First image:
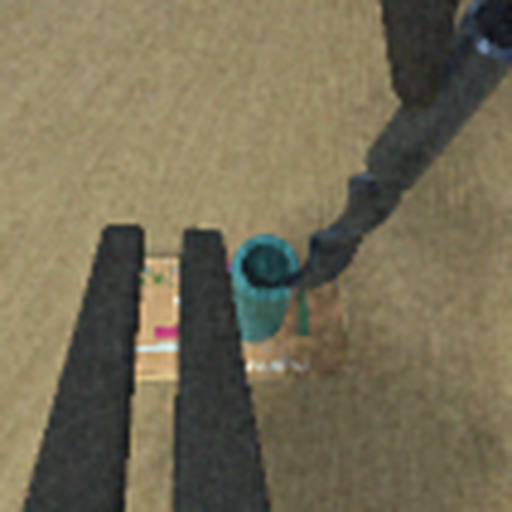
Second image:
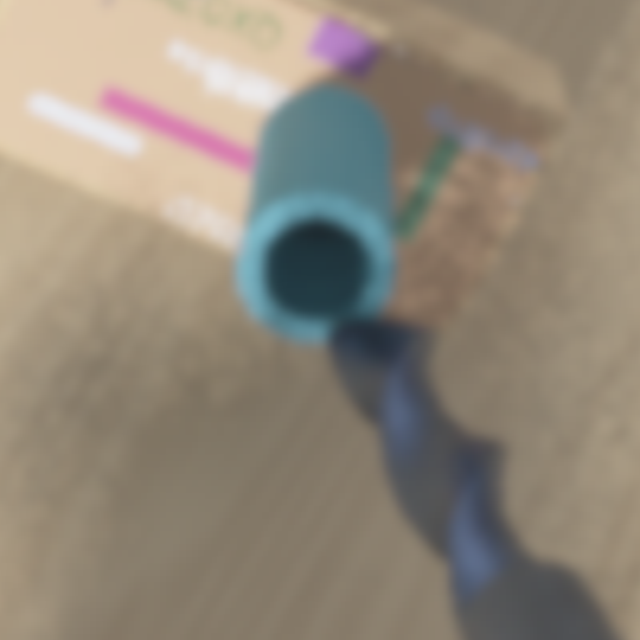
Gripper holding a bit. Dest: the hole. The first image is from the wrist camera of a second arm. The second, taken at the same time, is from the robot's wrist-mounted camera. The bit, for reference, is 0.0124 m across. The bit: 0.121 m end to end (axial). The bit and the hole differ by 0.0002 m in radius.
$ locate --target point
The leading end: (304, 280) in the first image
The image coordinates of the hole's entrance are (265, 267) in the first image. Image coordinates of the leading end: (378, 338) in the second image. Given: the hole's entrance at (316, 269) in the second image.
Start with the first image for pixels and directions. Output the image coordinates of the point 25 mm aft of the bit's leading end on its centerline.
(333, 243)

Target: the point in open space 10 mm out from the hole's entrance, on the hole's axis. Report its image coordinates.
(269, 255)

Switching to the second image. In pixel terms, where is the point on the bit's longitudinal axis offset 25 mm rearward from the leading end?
(425, 426)

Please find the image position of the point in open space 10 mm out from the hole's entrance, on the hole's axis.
(314, 300)

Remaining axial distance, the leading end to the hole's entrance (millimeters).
1 mm

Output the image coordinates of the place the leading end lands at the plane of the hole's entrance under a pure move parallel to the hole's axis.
(378, 334)

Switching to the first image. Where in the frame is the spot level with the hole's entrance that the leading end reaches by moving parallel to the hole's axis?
(304, 282)

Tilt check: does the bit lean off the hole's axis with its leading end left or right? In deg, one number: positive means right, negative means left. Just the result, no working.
-8

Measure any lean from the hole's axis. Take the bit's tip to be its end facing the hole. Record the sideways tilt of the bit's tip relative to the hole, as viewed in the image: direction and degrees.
Left, 8°

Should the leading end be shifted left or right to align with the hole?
Left

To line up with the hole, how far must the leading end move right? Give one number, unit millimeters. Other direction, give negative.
-11

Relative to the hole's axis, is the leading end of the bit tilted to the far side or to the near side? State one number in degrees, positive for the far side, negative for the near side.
-7
